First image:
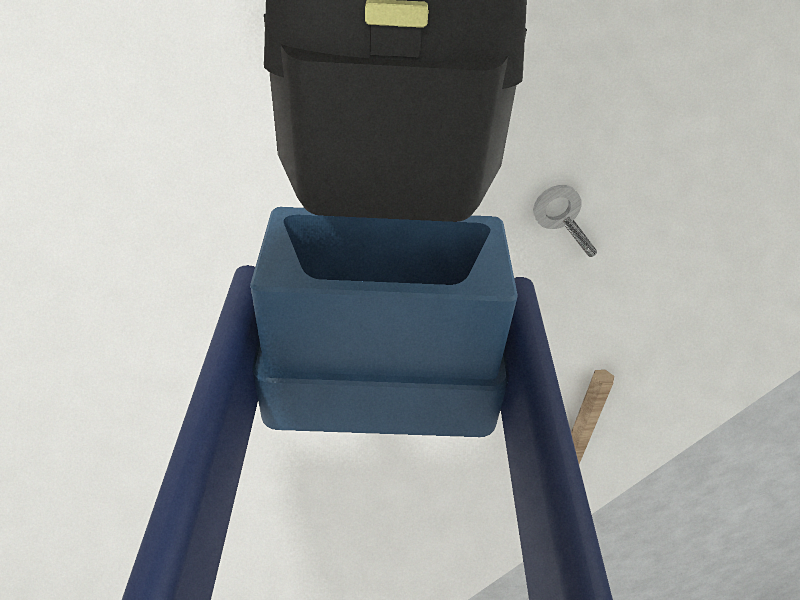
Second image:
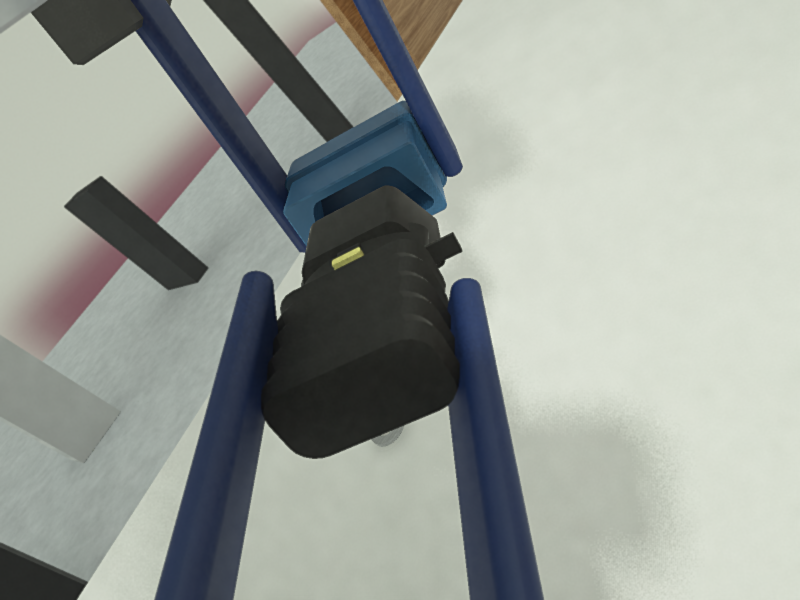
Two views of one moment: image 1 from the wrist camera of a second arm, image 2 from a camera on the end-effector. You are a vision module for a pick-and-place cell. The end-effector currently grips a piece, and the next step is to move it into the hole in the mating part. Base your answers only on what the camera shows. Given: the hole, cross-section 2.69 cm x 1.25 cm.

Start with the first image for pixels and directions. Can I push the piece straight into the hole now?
Yes. It's lined up and straight, so slide it straight in.
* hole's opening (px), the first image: (386, 248)
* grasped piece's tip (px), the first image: (388, 188)
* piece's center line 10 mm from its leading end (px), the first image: (392, 105)
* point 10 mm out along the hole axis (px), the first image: (389, 178)
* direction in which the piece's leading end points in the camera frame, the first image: [-0.05, 0.73, 0.69]
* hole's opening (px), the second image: (365, 209)
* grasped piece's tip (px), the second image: (364, 227)
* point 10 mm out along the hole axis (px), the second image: (364, 230)
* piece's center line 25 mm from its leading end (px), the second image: (362, 296)
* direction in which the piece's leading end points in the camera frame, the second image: [-0.04, -0.54, 0.84]
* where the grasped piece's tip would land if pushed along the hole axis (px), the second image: (365, 209)
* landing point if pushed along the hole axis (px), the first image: (386, 248)
